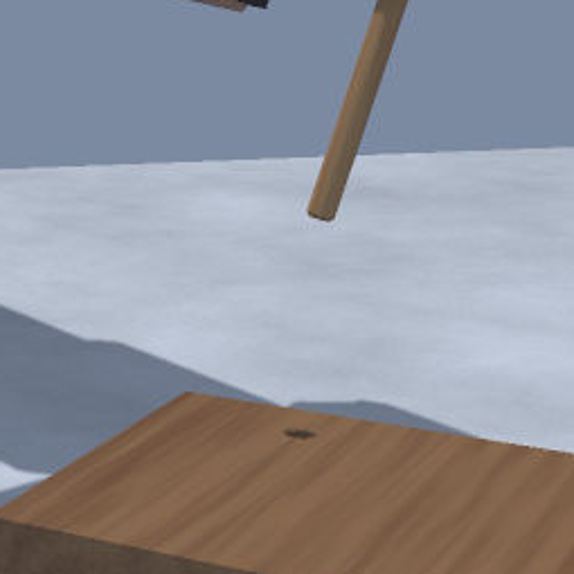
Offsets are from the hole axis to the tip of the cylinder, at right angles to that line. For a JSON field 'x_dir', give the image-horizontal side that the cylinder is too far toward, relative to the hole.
right
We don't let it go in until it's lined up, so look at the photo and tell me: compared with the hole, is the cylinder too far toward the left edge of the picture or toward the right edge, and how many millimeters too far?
Toward the right edge, 1.3 mm
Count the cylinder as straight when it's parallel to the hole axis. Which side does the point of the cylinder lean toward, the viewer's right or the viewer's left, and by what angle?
The viewer's left, 16°
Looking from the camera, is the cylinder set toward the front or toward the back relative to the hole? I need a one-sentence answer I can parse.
It is set toward the back.
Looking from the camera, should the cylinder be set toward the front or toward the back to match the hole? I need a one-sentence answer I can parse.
It should be set toward the front.
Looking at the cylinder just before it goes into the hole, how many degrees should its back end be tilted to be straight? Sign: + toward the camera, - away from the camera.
+10°
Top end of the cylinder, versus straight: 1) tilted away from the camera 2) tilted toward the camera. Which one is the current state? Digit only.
1
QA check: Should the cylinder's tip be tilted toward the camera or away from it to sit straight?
The tip should be tilted 10° away from the camera.
